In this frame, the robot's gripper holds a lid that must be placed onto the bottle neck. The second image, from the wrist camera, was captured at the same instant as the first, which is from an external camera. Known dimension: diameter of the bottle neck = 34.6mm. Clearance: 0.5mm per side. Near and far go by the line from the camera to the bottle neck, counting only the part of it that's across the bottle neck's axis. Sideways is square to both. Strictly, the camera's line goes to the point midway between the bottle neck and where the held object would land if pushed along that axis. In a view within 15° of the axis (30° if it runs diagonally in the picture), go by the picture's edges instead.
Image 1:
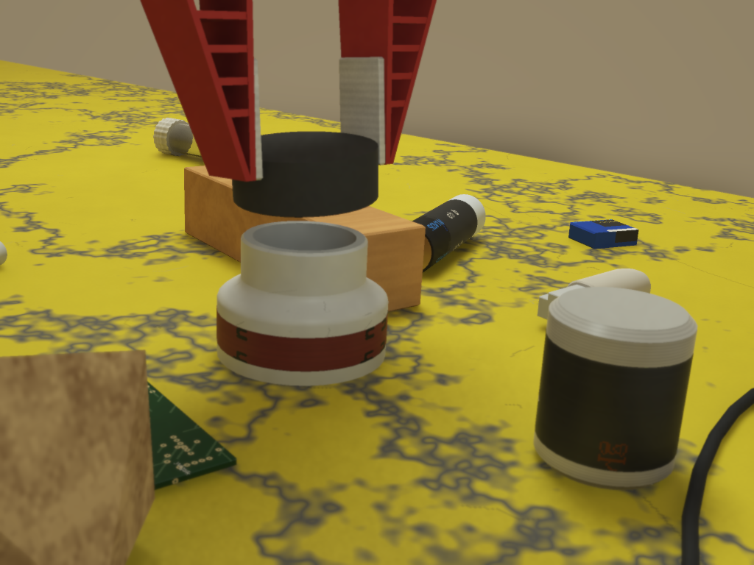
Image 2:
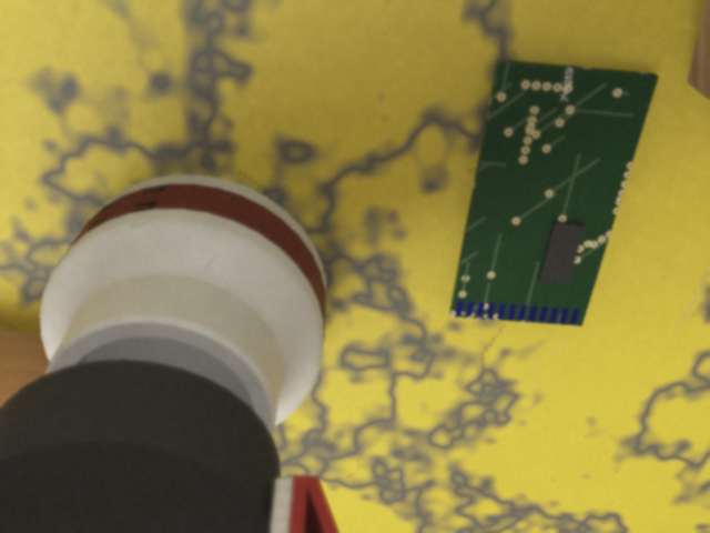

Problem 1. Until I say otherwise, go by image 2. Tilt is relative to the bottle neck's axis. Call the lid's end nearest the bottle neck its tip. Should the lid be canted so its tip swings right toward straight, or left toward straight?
Right

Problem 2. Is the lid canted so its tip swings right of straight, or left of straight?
Left
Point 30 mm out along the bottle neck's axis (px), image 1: (307, 126)

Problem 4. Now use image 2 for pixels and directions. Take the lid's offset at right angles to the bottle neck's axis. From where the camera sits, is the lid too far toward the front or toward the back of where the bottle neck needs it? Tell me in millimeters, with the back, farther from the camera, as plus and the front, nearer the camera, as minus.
+1 mm

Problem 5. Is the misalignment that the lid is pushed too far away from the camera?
Yes
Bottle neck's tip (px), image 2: (159, 413)
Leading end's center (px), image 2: (136, 472)
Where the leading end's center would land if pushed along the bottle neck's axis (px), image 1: (305, 235)
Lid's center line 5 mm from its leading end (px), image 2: (129, 501)
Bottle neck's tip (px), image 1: (304, 236)
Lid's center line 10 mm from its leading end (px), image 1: (305, 160)
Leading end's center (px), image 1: (306, 197)
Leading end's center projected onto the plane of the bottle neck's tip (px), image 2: (155, 417)

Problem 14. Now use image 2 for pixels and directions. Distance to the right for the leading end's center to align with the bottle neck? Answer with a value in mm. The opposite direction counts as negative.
0

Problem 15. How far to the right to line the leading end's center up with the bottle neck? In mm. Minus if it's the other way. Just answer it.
0

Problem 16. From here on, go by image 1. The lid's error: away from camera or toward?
Away from the camera.

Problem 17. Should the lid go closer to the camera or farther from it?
Closer
